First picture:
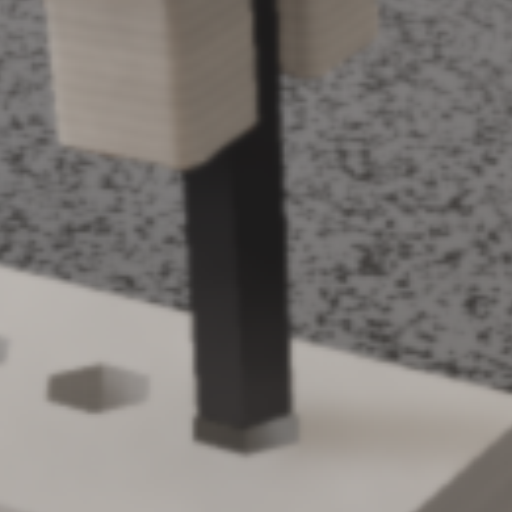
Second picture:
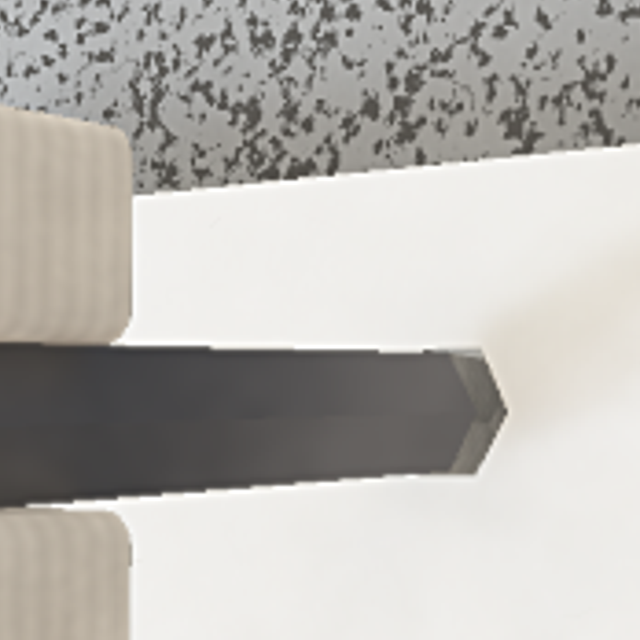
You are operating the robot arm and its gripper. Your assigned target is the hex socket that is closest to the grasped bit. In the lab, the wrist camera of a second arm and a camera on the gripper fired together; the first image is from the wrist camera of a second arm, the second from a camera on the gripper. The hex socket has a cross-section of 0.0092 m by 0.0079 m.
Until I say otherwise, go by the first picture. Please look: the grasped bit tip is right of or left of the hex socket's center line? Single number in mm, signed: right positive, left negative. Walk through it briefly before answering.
Leading end at (245, 405), hex socket at (246, 428)
Gap along the axis ≈ 1.9 mm
Pushed straight in, it lands at (245, 428)
Its miss has a component of 0.8 px left
Scale that way ≈ 13.35 px/mm
Offset = 0.8 / 13.35 = 0.1 mm
=> -0.1
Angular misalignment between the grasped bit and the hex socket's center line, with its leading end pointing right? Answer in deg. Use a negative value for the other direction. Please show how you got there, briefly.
Leading end at (245, 405)
20 mm back along its center line: (233, 162)
If it were straight, that would be at (246, 153)
The difference has a component of 12.8 px left
At about 14.08 px/mm, that's 12.8 / 14.08 = 0.9 mm
Its back end leans asin(0.9 / 20) = 3° that way, so its leading end points right
=> 3
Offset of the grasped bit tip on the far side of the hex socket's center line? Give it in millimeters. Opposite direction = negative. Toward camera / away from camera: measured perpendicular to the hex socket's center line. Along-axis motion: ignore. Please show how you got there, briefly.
The first picture: leading end at (245, 405), hex socket at (246, 428)
The second picture: leading end at (428, 411), hex socket at (448, 412)
Let g be the gap along the axis, d the offset away from the first picture's camera, and s the offset to the right in the first picture
s ≈ -0.1 mm
In the first picture it looks 1.7 mm out along the axis: 0.89 g + 0.45 d = 1.7
In the second picture it looks 0.1 mm across the axis (down is positive): -0.81 d - 0.59 s = 0.1
Solving: g = 1.9 mm, d = -0.1 mm
=> -0.1
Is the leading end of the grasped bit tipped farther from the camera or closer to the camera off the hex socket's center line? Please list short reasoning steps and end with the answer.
If it were straight, the grasped bit would be seen about 64° from end-on
It's seen about 59° from end-on
Its back end leans 64 - 59 = 5° closer to the camera, so its leading end points farther from the camera
=> farther
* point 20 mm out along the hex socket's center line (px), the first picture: (247, 178)
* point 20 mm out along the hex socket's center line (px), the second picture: (192, 382)
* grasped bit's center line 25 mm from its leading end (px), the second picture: (74, 422)
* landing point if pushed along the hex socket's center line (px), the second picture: (448, 414)
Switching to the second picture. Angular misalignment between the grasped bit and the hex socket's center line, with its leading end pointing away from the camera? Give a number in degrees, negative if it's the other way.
1
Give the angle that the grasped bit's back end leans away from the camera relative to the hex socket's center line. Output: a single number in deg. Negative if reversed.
-1
